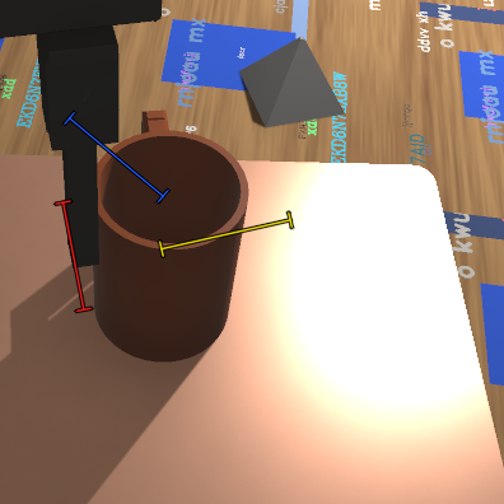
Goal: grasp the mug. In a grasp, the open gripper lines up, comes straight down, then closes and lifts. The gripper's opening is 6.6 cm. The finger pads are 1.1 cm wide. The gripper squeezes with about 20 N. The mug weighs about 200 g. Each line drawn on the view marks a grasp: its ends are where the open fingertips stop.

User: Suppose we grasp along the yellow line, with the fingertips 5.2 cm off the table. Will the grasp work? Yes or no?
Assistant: Yes
